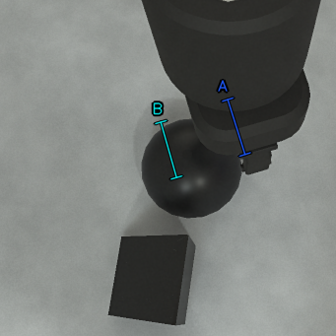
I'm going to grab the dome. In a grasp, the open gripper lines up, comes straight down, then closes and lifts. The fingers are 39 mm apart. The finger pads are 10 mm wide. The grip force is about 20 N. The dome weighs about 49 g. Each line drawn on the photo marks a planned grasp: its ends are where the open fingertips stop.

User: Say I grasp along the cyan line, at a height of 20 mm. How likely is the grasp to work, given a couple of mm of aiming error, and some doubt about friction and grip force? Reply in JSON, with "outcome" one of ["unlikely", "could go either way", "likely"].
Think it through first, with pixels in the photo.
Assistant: Open fingertips: [160, 122] and [176, 177]
Way in: a finger hits the dome at [181, 170].
Answer: {"outcome": "unlikely"}
